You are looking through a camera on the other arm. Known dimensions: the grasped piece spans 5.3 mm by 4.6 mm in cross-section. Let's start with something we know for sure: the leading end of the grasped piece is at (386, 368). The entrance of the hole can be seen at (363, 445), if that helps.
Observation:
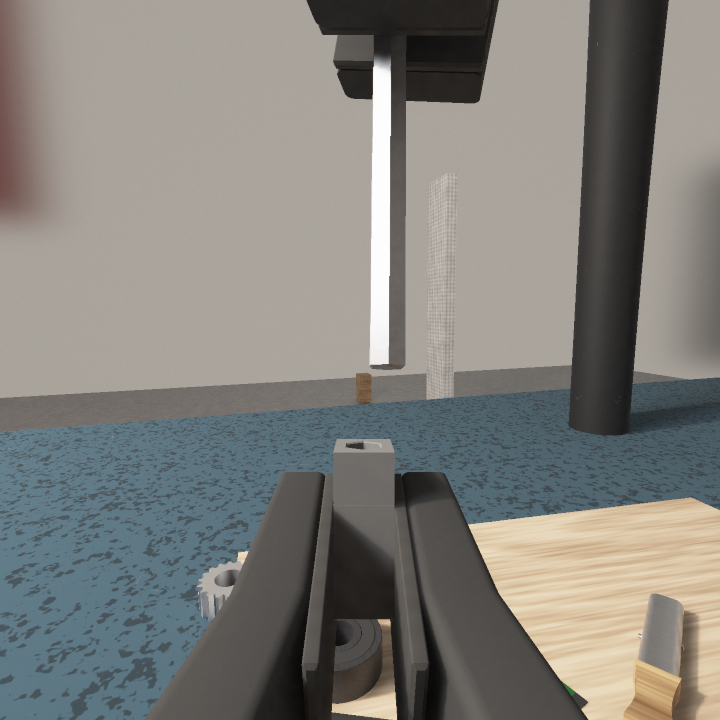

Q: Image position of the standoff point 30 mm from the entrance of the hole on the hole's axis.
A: (363, 246)
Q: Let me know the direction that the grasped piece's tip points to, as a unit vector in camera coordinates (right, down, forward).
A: [-0.01, 0.99, -0.10]
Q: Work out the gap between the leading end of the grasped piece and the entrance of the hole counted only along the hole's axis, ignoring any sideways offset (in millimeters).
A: 12 mm
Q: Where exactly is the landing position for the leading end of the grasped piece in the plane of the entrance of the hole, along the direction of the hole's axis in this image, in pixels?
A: (386, 456)
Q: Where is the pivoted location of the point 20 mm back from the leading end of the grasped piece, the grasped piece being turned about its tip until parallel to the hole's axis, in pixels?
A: (387, 218)
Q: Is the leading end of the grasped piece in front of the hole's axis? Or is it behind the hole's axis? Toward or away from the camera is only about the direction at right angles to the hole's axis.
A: In front
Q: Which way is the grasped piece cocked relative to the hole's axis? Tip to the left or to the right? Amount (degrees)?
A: Left, 1°
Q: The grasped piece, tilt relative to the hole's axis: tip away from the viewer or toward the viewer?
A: Toward
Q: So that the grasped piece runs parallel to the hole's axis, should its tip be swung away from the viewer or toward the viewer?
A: Away
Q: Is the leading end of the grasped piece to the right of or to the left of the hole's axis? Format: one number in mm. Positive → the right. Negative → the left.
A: 3
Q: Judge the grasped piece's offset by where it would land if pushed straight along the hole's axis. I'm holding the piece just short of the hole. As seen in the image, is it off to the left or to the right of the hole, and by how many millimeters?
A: To the right, 3 mm
